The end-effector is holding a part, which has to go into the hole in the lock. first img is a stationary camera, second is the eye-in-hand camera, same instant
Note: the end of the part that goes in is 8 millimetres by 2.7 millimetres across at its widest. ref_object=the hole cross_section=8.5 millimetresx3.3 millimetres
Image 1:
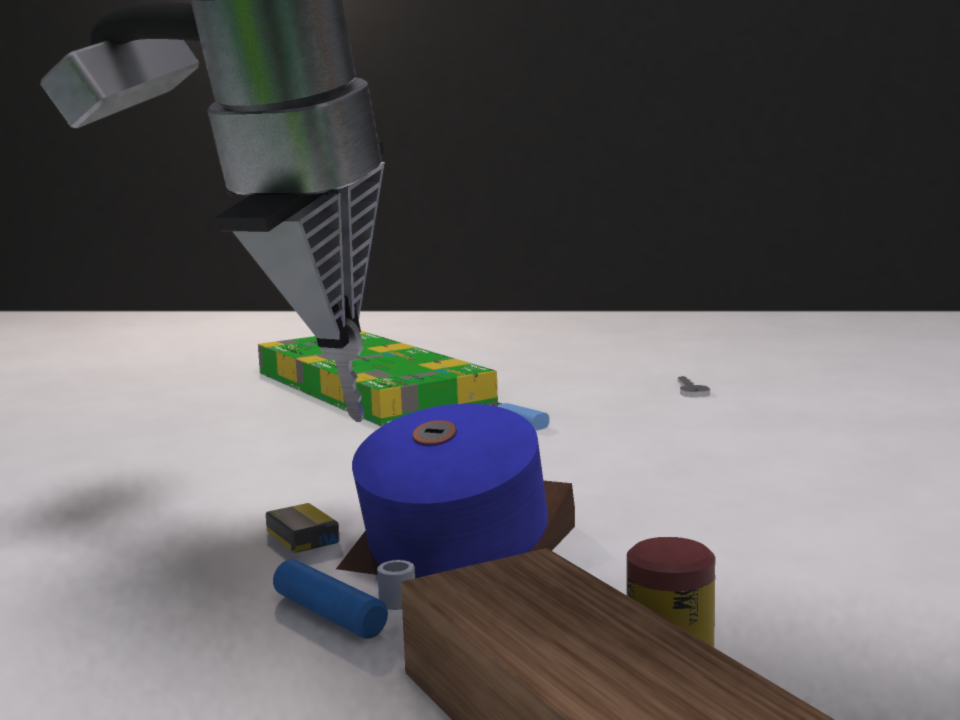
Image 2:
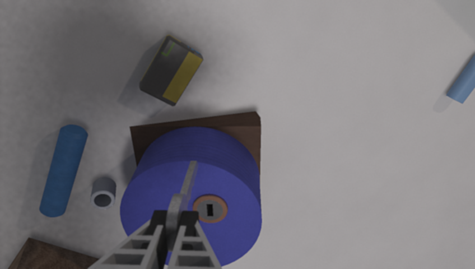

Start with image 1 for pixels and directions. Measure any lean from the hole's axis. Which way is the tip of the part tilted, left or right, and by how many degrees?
Right, 1.8 degrees
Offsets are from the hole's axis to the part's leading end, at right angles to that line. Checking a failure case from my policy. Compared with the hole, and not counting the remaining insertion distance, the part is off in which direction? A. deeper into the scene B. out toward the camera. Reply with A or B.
A
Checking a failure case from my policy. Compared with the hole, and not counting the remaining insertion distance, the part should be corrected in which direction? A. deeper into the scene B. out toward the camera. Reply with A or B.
B
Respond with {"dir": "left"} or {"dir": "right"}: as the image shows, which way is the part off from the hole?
{"dir": "left"}
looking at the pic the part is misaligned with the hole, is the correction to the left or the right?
to the right
